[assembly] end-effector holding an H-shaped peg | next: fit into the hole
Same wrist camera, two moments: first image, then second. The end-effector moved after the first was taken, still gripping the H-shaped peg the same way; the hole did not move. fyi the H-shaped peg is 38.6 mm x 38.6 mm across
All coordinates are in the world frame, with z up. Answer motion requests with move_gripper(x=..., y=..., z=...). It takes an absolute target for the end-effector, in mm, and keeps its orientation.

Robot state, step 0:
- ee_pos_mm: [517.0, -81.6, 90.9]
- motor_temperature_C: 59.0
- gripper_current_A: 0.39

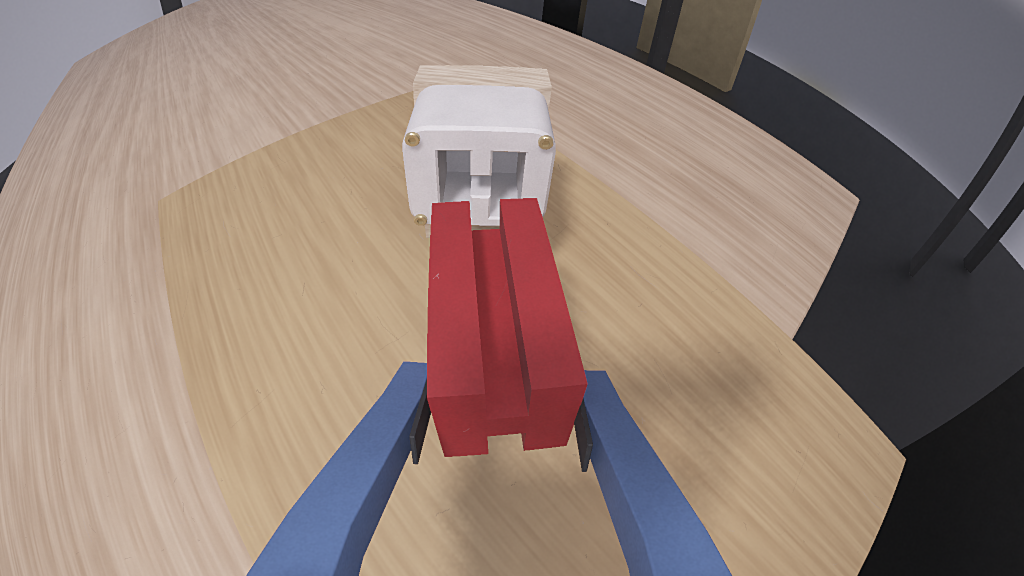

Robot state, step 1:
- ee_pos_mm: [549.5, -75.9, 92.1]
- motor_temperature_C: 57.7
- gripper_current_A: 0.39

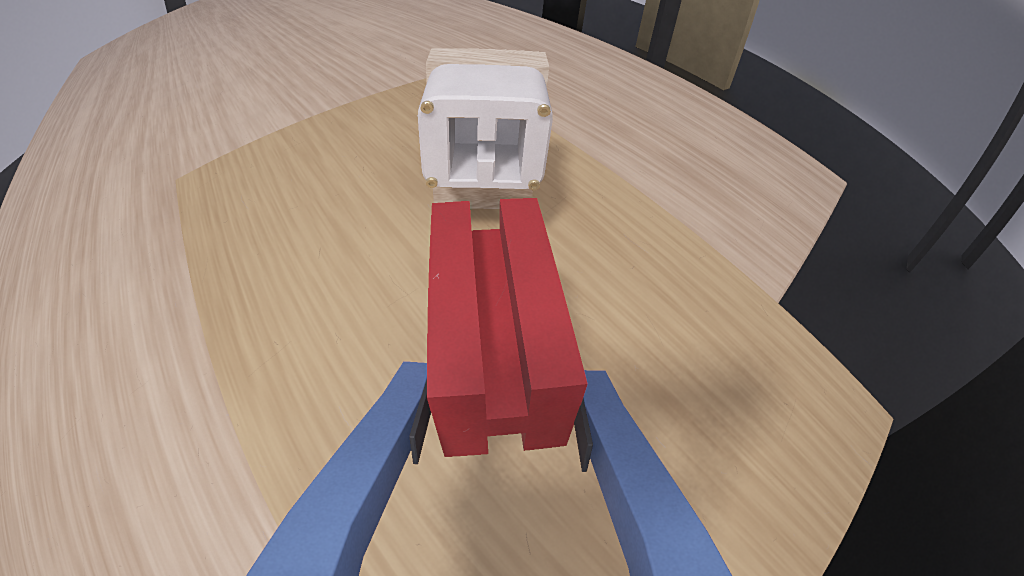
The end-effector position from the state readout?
[549.5, -75.9, 92.1]
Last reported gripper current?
0.39 A
